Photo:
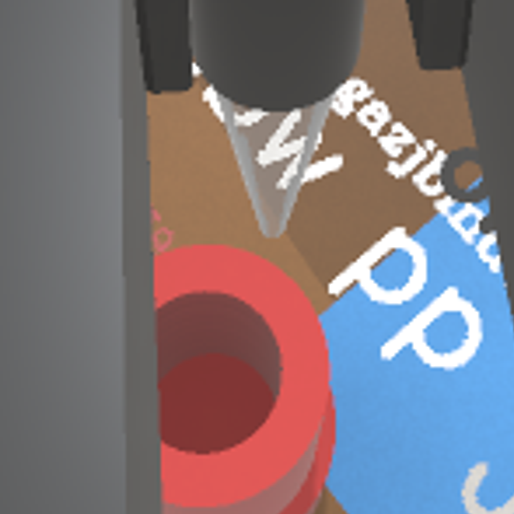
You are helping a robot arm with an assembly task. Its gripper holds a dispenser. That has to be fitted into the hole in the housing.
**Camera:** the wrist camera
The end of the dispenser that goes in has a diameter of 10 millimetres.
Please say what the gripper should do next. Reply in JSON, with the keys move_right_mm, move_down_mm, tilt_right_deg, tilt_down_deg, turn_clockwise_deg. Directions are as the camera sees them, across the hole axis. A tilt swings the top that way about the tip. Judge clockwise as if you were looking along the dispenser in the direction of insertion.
{"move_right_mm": -6.2, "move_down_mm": 6.4, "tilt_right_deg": 0, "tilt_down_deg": 8, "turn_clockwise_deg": 0}

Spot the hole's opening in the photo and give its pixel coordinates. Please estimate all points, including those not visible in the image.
(204, 370)

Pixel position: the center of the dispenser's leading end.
(272, 226)

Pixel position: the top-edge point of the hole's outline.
(206, 291)

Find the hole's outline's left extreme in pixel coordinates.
(126, 370)

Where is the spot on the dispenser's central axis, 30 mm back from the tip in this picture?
(275, 40)

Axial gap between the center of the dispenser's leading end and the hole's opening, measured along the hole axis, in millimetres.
Hard to tell from nearly end-on: probably 17 to 33 mm. A look from the side would help.

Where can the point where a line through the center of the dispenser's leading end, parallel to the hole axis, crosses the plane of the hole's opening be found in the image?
(269, 302)

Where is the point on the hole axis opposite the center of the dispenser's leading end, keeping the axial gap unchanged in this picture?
(194, 305)
